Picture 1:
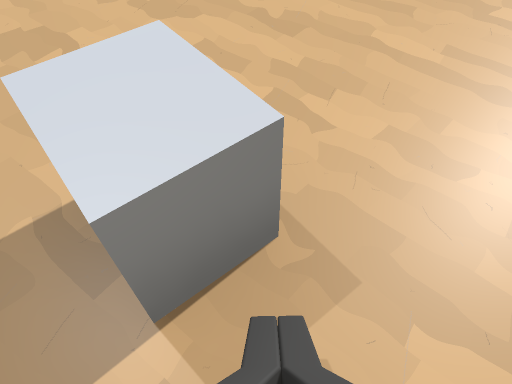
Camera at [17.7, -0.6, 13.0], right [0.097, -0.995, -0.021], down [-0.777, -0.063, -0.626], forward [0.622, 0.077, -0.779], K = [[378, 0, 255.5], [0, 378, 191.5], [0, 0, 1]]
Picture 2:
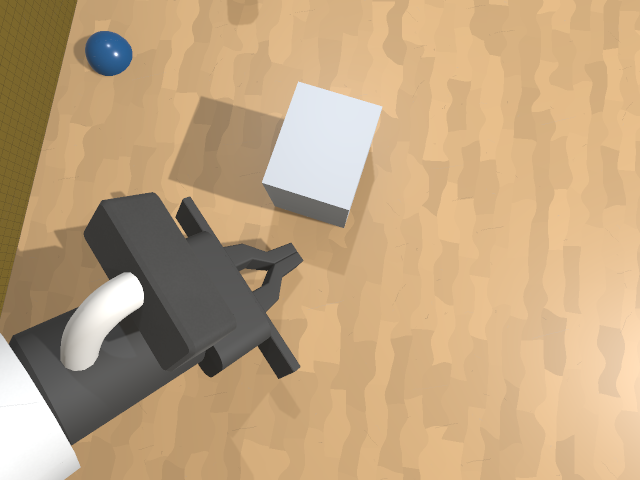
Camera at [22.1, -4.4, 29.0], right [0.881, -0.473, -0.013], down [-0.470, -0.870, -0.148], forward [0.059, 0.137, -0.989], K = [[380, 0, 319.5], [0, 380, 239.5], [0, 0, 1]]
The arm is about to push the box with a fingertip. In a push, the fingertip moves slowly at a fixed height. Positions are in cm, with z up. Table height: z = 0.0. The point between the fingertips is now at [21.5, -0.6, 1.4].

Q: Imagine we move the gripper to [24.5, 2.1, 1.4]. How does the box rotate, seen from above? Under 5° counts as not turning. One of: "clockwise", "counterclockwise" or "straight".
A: straight

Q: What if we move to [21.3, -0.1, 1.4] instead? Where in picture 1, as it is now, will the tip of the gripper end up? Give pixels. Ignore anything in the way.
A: [257, 343]
